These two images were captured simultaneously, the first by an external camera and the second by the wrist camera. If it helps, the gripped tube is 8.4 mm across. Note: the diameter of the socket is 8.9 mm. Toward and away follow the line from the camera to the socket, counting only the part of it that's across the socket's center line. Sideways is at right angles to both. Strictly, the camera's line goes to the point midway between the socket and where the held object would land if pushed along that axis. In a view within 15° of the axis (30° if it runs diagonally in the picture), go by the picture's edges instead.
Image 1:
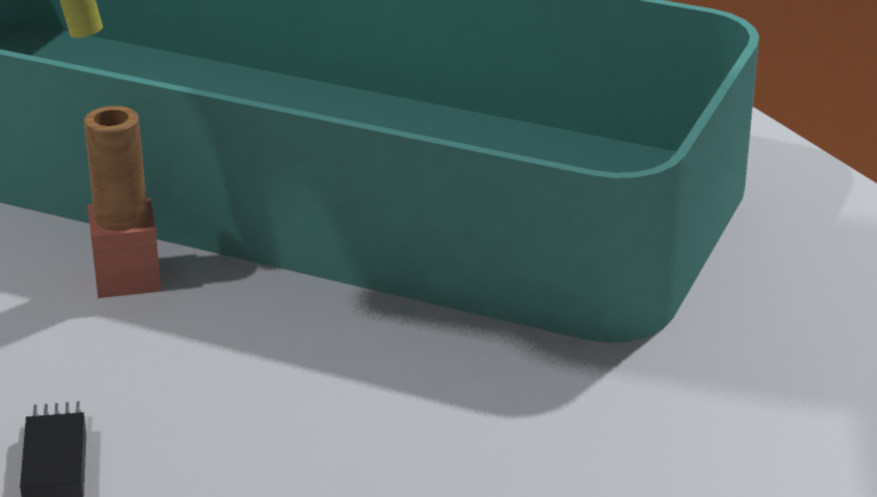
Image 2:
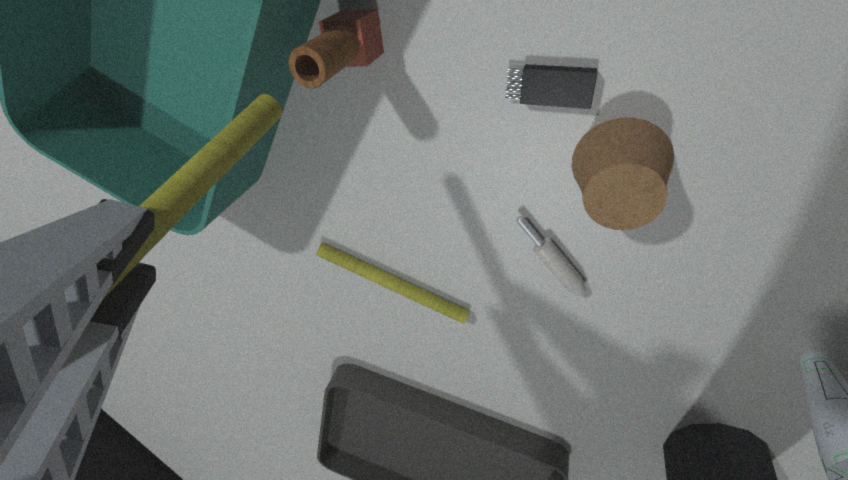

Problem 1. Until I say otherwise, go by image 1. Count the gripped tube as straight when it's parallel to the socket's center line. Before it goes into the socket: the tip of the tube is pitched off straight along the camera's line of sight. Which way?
Toward the lens

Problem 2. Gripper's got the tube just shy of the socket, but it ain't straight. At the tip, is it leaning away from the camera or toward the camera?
Toward

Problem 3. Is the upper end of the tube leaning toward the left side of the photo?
Yes

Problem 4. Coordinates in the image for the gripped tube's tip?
(86, 30)

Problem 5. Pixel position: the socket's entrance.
(111, 117)

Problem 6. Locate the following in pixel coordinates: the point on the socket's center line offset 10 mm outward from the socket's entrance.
(107, 82)

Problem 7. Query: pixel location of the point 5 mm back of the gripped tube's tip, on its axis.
(81, 11)

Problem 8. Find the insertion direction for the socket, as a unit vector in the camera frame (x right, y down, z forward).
[0.00, 0.85, 0.53]

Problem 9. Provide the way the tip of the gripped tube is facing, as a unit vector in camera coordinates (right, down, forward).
[0.18, 0.86, 0.49]

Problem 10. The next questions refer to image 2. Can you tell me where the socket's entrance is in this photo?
(306, 68)

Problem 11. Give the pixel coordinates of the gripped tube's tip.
(269, 106)

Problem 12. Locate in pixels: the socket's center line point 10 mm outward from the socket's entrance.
(292, 78)

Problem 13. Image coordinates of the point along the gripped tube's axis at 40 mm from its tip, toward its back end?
(182, 191)

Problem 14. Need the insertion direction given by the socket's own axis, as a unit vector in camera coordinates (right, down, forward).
[0.28, -0.58, 0.76]

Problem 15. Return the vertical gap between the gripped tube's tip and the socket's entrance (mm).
24.7 mm

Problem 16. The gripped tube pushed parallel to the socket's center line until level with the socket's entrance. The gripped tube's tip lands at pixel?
(308, 80)

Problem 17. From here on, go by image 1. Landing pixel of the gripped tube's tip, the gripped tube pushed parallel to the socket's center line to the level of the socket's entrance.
(95, 118)
